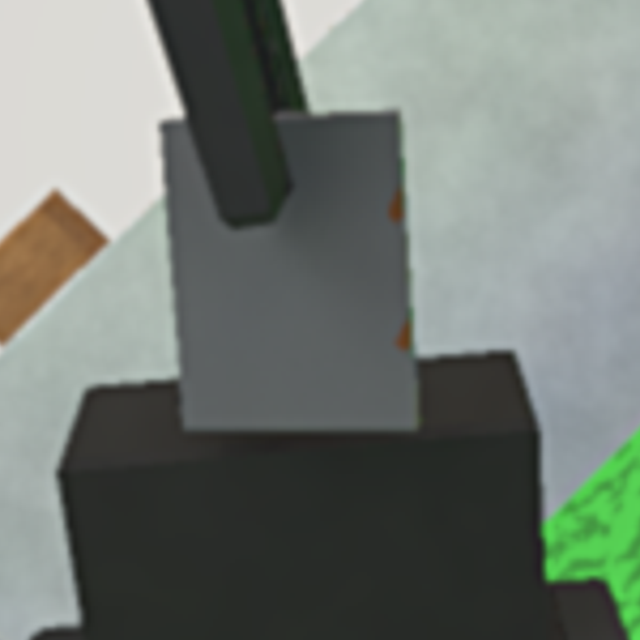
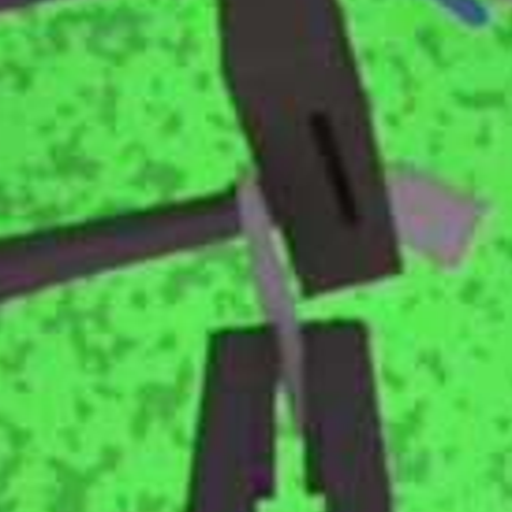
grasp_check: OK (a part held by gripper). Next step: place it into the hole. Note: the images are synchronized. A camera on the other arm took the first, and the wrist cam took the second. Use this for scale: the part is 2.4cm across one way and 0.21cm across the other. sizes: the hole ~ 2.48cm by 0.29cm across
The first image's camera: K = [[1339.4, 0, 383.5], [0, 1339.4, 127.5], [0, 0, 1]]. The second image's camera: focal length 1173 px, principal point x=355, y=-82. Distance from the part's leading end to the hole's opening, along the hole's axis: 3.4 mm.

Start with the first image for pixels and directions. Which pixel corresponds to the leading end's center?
x=300, y=427
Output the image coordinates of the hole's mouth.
x=289, y=388
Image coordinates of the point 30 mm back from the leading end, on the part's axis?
x=280, y=135
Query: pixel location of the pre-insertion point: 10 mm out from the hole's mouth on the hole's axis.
x=280, y=307
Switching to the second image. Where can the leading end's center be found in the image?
x=249, y=220
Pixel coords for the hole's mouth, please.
x=336, y=173
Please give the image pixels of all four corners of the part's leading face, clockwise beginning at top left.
x=235, y=163, x=248, y=159, x=262, y=274, x=249, y=277
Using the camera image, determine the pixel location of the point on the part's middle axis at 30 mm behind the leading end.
x=294, y=368
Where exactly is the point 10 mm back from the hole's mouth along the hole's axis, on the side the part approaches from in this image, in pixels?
x=343, y=217
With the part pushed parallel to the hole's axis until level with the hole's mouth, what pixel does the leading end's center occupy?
x=248, y=205
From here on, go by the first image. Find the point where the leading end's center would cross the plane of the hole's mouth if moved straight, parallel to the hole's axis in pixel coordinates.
x=303, y=456
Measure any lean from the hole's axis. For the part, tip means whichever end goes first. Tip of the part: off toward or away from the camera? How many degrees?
Toward, 9.2°
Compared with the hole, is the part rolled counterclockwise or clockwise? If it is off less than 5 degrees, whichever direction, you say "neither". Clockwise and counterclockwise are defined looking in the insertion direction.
Clockwise
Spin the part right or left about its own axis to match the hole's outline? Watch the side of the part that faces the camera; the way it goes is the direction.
Right
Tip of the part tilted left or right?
Left
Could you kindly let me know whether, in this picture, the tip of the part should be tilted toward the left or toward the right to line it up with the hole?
The tip should be tilted toward the right.
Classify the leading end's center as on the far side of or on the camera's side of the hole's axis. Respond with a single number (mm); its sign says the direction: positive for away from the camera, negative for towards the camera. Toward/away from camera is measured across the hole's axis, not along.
-15
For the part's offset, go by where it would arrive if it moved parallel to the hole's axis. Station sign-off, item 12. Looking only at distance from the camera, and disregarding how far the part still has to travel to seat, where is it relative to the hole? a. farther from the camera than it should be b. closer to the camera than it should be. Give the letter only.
b
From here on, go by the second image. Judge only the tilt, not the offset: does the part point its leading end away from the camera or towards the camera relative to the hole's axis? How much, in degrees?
Away, 0.5 degrees
